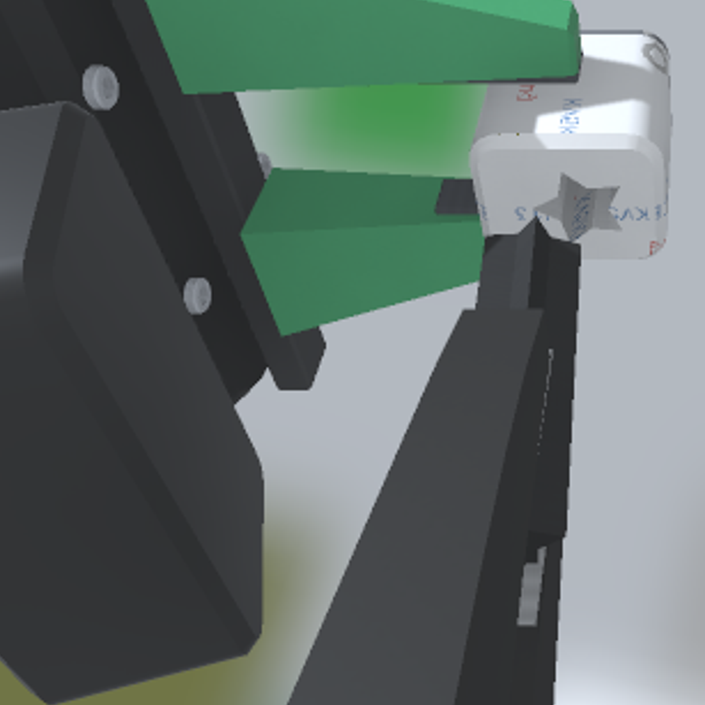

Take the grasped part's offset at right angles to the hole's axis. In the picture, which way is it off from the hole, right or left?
left

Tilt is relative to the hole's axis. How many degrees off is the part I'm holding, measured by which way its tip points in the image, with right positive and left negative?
-3°

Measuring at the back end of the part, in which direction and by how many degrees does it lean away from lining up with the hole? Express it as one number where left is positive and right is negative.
-3°

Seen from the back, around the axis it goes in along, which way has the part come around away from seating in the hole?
Clockwise

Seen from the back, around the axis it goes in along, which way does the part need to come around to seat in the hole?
Counterclockwise

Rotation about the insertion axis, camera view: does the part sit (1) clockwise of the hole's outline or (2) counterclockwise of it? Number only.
1
